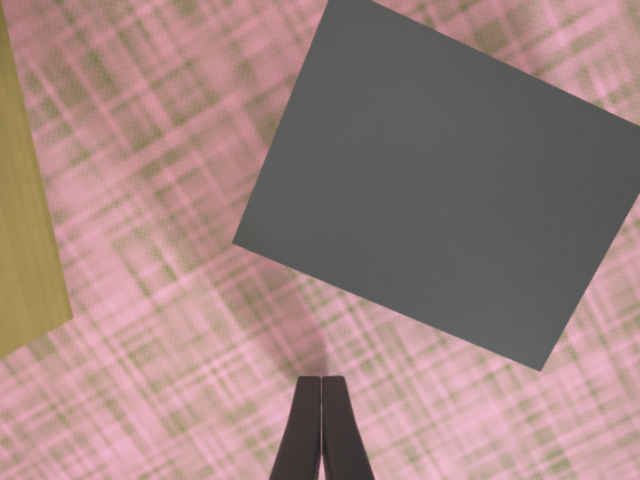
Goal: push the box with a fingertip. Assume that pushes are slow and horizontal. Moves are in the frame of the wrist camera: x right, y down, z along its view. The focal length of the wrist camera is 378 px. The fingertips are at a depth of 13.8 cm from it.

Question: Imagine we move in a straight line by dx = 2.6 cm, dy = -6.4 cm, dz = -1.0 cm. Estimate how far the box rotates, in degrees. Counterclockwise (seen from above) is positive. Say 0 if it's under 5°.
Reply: 0

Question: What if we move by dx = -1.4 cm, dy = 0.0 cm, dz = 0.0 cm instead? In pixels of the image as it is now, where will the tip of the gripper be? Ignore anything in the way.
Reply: (283, 394)
